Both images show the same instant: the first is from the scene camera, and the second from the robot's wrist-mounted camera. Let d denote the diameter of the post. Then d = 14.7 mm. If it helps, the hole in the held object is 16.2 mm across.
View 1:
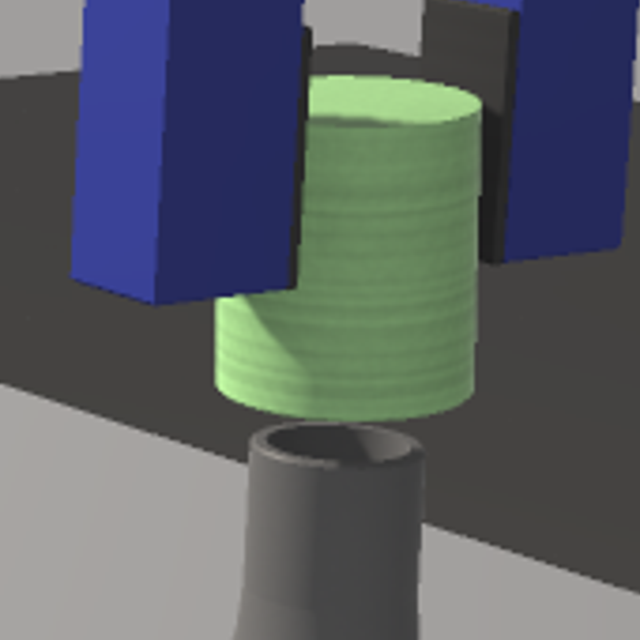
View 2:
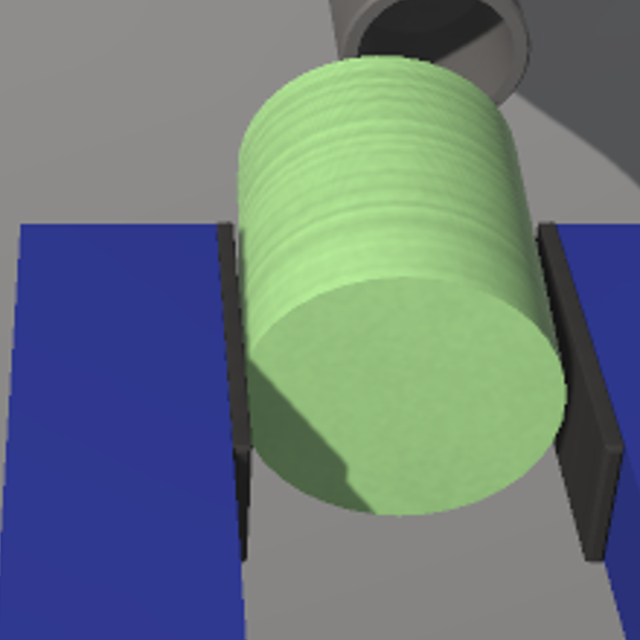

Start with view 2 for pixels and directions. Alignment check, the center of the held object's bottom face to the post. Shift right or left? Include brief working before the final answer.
Leading end at (376, 167), post at (435, 56)
Gap along the axis ≈ 6.6 mm
Pushed straight on, it lands at (367, 114)
Its miss has a component of 78.6 px left
Scale that way ≈ 12.96 px/mm
Offset = 78.6 / 12.96 = 6.1 mm
So: Right

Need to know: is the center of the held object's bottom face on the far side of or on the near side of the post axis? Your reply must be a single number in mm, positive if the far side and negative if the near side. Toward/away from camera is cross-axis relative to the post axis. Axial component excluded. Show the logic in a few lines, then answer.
View 2: leading end at (376, 167), post at (435, 56)
View 1: leading end at (344, 387), post at (338, 443)
Let g be the gap along the axis, d the offset away from view 2's camera, and s the offset to the right in view 2
s ≈ -6.1 mm
In view 2 it looks 7.2 mm out along the axis: 0.59 g + 0.81 d + 0.03 s = 7.2
In view 1 it looks 4.6 mm out along the axis: 0.97 g - 0.14 d + 0.21 s = 4.6
Solving: g = 6.7 mm, d = 4.3 mm
So: 4.3

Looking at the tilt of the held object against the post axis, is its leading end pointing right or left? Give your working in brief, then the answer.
Leading end at (376, 167)
20 mm back along its center line: (396, 357)
If it were straight, that would be at (410, 358)
The difference has a component of 13.7 px left
At about 15.18 px/mm, that's 13.7 / 15.18 = 0.9 mm
Its rear end leans asin(0.9 / 20) = 3° that way, so its leading end points right
So: Right
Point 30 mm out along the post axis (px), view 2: (501, 331)
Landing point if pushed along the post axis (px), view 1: (340, 465)
